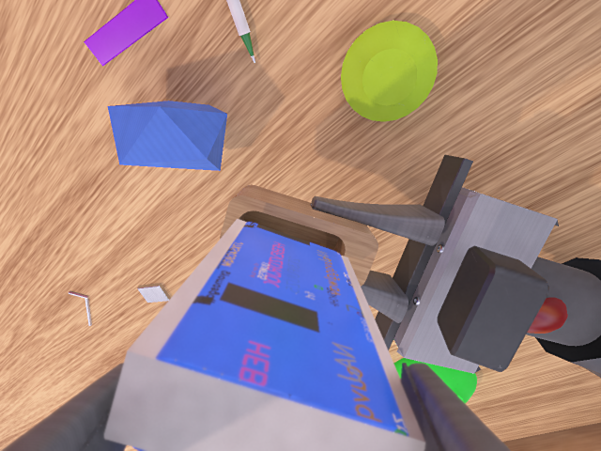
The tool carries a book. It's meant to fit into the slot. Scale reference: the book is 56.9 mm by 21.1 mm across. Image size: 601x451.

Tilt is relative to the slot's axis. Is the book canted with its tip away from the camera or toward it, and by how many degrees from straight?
Tip away from the camera, 2°

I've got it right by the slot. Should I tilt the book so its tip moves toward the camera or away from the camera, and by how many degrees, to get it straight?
Tip toward the camera, 2°

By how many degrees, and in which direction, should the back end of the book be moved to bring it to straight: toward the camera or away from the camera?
2°, away from the camera

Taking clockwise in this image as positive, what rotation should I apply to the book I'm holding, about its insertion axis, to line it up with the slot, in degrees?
-3°

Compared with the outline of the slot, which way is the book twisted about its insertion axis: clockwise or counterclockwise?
It's twisted clockwise.

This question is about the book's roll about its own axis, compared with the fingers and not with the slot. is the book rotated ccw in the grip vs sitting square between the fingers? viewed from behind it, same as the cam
no

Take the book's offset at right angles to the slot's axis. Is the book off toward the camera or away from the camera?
away from the camera
